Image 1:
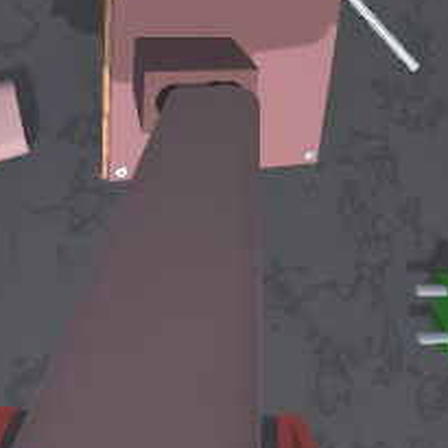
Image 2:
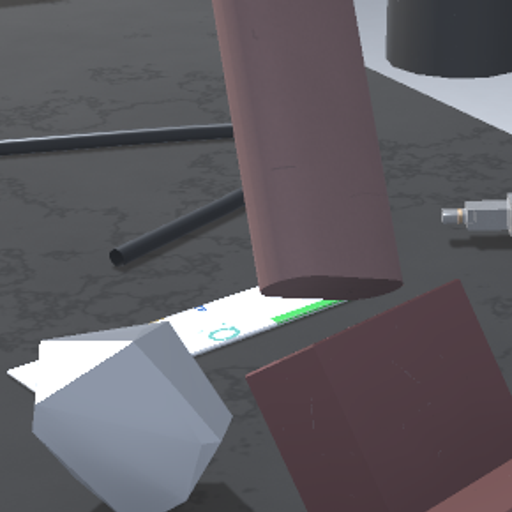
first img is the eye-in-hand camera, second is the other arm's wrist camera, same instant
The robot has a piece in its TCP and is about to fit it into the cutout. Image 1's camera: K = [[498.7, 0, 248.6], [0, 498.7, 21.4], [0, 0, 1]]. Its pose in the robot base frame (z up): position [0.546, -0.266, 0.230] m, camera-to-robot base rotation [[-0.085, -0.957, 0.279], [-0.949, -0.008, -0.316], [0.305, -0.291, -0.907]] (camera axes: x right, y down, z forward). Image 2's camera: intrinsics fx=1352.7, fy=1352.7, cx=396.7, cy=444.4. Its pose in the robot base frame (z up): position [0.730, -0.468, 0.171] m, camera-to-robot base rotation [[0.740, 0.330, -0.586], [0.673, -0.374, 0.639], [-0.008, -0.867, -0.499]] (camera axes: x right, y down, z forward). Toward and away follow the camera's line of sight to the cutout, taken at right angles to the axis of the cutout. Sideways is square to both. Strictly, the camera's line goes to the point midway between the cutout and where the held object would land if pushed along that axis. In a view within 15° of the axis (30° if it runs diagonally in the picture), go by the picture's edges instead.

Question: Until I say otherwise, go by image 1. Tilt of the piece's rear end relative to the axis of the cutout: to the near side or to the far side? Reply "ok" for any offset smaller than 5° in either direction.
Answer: near side

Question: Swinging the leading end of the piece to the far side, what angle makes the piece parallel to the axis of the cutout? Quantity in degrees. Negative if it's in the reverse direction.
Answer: -9.7

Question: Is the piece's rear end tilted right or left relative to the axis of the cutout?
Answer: left

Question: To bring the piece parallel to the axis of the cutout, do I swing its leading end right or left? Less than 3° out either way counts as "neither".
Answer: left

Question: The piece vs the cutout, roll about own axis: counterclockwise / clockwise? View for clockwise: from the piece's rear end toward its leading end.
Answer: counterclockwise

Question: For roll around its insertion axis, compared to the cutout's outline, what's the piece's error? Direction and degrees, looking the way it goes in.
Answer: Counterclockwise 5.1°

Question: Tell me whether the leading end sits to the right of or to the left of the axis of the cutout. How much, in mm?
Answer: 2.3 mm right

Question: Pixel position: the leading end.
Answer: [212, 106]

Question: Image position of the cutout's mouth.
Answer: [201, 100]

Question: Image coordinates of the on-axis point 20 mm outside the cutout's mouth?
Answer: [216, 129]

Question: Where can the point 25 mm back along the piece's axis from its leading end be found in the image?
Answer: [204, 145]

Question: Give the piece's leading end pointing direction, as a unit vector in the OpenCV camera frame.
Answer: [0.02, -0.26, 0.97]

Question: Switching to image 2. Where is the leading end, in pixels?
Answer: [333, 288]

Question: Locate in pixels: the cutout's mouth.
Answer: [353, 325]

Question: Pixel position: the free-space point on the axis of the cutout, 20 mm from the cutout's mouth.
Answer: [308, 226]

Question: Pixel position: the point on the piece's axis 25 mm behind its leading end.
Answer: [311, 158]

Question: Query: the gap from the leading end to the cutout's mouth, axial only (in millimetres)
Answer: 7.7

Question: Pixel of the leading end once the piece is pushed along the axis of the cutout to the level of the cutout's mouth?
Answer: [351, 326]

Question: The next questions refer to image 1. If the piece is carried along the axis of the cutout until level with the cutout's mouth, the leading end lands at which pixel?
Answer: [207, 96]

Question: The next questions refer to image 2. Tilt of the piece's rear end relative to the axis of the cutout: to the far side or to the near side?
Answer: far side

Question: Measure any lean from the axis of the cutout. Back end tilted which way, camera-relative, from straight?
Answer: Away from the camera.
